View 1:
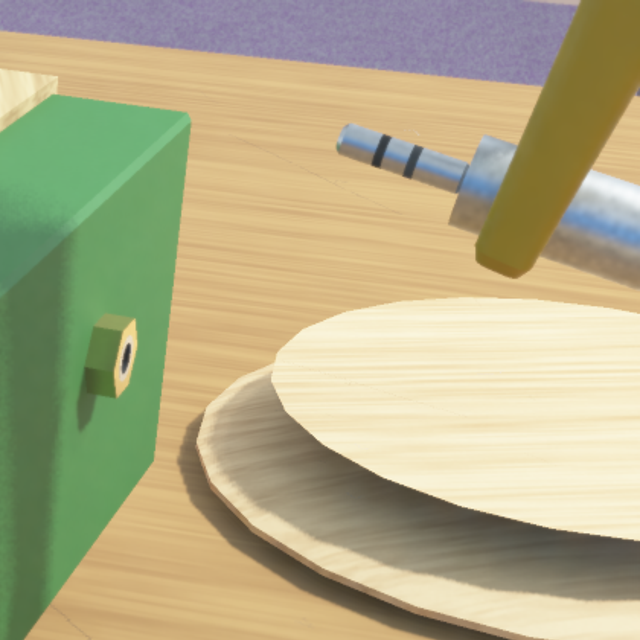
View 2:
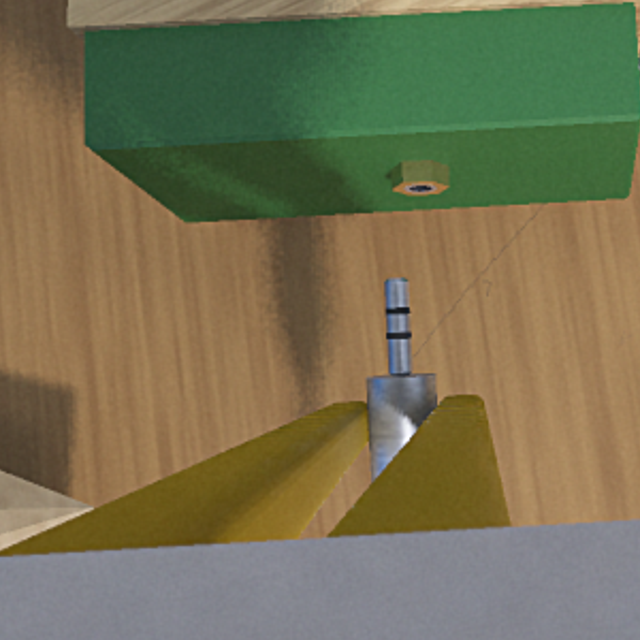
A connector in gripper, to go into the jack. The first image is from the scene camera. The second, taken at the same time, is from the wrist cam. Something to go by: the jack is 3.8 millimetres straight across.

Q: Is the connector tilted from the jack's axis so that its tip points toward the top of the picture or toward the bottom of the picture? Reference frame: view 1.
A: Up
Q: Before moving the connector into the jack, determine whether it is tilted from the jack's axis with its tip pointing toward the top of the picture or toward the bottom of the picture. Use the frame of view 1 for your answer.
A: Up
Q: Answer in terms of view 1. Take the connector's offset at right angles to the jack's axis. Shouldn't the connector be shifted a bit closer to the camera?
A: No
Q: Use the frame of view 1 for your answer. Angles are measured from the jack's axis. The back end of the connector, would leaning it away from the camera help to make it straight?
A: No
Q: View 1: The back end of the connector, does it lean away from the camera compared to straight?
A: Yes
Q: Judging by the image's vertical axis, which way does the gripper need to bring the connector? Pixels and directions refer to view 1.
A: Down
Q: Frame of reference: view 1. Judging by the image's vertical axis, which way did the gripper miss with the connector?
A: Up
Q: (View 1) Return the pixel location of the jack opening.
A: [125, 358]
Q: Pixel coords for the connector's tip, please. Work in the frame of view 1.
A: [340, 137]
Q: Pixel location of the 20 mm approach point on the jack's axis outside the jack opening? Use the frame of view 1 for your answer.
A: [294, 388]
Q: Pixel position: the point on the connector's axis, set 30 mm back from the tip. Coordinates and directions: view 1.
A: [615, 230]
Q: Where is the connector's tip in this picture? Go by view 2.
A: [395, 278]
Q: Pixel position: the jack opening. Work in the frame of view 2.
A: [420, 188]
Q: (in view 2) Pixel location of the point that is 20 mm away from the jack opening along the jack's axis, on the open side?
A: [425, 305]
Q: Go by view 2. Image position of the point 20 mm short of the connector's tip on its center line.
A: [403, 417]
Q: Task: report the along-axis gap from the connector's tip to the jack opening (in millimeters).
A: 21.1 mm
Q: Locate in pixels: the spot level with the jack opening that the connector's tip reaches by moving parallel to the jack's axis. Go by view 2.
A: [391, 135]
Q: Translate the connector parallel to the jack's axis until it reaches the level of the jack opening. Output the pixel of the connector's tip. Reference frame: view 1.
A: [149, 110]
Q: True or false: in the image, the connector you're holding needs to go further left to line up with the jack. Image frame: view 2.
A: False
